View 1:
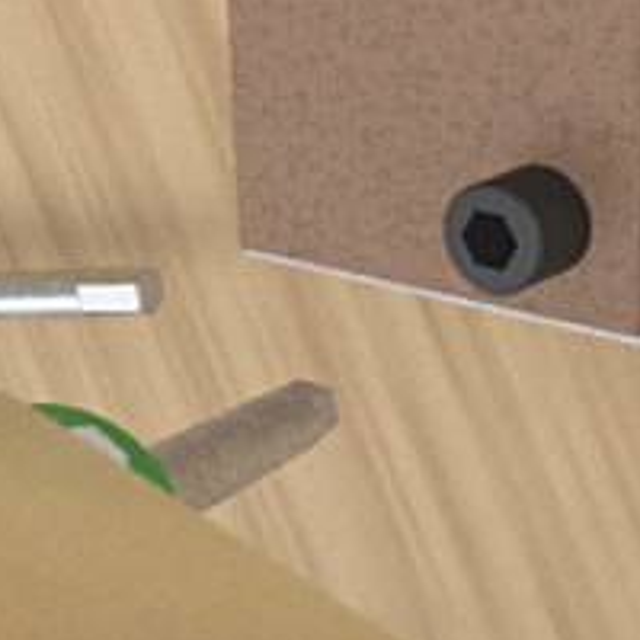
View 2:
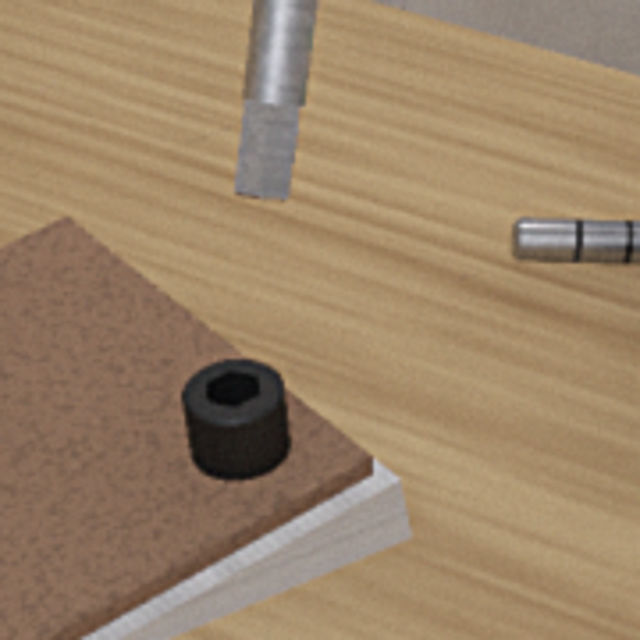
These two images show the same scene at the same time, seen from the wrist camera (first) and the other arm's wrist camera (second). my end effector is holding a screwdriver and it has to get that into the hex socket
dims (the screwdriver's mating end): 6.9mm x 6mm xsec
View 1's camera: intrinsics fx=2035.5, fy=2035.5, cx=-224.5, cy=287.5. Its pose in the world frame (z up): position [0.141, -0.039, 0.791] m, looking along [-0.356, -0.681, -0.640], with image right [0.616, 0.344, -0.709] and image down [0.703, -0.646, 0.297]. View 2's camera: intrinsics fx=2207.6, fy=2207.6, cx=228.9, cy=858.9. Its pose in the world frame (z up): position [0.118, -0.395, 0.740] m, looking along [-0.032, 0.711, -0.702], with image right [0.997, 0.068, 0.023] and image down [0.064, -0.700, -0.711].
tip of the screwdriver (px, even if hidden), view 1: (308, 410)
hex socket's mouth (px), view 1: (489, 240)
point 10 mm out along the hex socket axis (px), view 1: (430, 264)
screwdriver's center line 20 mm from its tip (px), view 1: (258, 437)
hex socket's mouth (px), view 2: (232, 388)
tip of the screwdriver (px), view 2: (261, 197)
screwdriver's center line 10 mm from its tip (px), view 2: (273, 102)
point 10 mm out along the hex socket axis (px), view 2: (223, 321)
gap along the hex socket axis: 31.2 mm
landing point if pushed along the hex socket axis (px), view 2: (286, 422)
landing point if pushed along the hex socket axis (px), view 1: (498, 326)

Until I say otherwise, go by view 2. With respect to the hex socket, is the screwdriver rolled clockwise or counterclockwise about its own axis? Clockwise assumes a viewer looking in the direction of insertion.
clockwise

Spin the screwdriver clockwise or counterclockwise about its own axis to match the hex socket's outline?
counterclockwise

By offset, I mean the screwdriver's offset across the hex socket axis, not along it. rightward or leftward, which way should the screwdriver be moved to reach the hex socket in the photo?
leftward

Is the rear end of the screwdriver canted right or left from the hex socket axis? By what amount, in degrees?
14 degrees right

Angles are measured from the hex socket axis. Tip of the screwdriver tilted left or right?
Left

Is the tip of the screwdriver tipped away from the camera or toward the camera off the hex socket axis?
toward

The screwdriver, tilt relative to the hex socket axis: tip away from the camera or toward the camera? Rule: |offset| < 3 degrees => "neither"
toward

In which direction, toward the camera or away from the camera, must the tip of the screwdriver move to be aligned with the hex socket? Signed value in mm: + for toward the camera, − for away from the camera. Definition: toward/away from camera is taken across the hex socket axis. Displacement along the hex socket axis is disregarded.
-7.8

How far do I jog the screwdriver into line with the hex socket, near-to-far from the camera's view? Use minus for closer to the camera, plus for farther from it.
+7.8 mm
